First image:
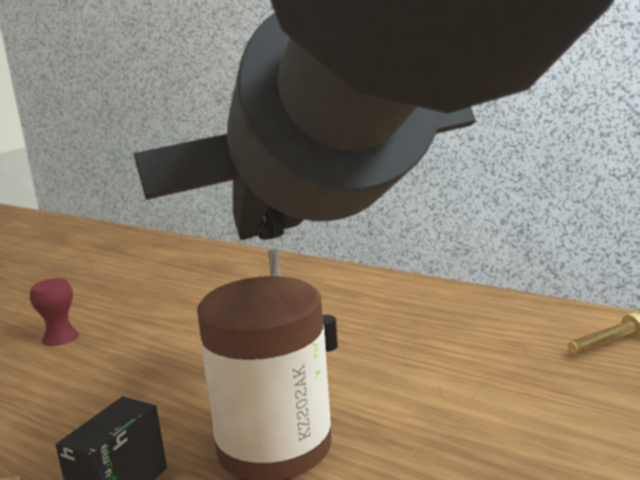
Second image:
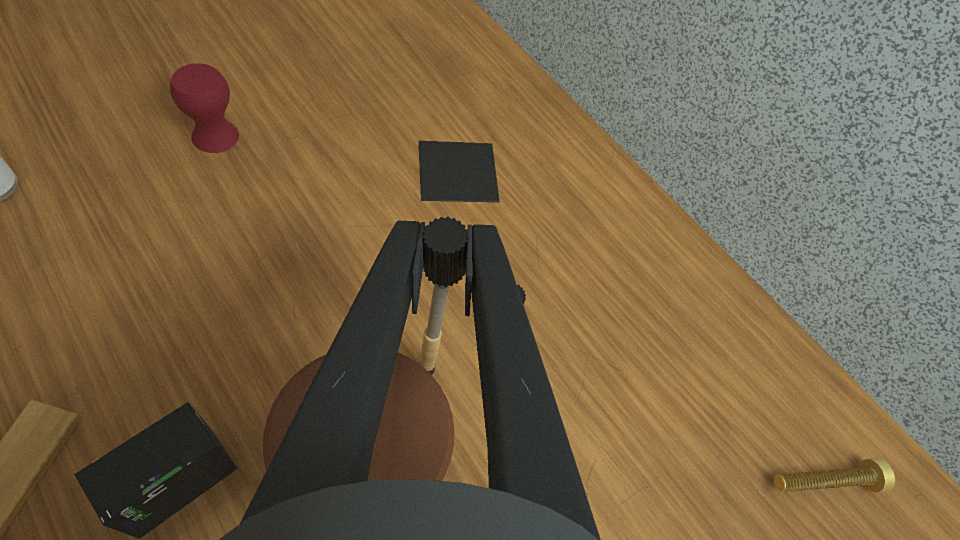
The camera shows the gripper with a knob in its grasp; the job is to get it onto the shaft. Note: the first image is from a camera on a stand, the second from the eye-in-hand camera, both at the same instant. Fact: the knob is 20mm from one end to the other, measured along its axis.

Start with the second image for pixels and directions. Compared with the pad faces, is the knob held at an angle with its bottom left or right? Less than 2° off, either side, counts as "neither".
neither
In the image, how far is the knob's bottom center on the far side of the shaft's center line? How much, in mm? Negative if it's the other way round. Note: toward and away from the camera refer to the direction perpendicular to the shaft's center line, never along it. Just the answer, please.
0.1
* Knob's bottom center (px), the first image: (271, 235)
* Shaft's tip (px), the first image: (273, 250)
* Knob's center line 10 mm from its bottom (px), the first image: (268, 217)
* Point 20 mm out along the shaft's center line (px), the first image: (269, 215)
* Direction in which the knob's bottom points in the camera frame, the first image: [0.15, 0.93, 0.33]
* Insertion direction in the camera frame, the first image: [0.07, 0.94, 0.32]
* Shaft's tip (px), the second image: (442, 282)
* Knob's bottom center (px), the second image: (444, 268)
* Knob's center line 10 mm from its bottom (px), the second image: (445, 252)
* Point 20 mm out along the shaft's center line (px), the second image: (447, 251)
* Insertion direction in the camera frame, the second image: [-0.15, 0.51, 0.85]
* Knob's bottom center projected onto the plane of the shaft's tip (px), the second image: (442, 281)
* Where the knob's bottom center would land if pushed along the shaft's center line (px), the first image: (273, 250)
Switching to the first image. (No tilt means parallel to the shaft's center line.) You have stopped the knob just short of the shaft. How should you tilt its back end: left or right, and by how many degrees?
Right, 5°
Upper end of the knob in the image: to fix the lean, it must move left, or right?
right
